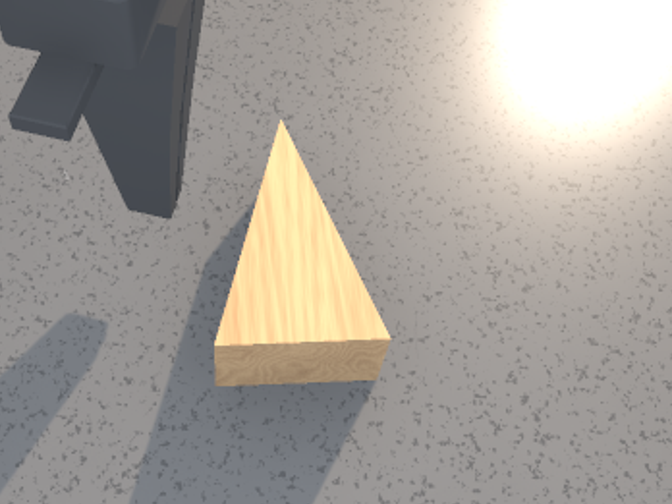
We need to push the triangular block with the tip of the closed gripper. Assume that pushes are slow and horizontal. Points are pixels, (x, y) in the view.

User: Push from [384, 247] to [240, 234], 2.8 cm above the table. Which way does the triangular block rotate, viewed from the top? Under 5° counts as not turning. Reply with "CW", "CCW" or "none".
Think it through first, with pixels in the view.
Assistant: In the view, it goes mostly left.
The center of mass is at [291, 283]. Projected to the push's height, it's at [293, 271].
The push's line passes above the center of mass.
Pushing left, above the center of mass, turns it counterclockwise.
Answer: CCW
